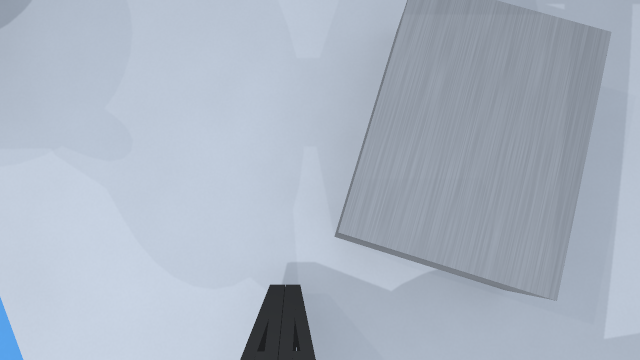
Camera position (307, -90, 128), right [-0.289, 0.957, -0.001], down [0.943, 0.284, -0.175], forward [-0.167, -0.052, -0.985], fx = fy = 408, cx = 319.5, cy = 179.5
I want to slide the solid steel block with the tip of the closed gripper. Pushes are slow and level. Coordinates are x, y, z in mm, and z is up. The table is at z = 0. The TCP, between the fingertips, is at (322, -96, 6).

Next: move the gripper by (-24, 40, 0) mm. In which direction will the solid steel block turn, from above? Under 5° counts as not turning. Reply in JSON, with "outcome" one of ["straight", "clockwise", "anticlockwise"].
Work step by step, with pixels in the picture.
The push goes from (286, 297) to (442, 256).
In the picture, it goes mostly right.
The center of mass is at (462, 142). Projected to the push's height, it's at (453, 148).
The push's line passes below the center of mass.
Pushing right, below the center of mass, turns it counterclockwise.
Answer: {"outcome": "anticlockwise"}
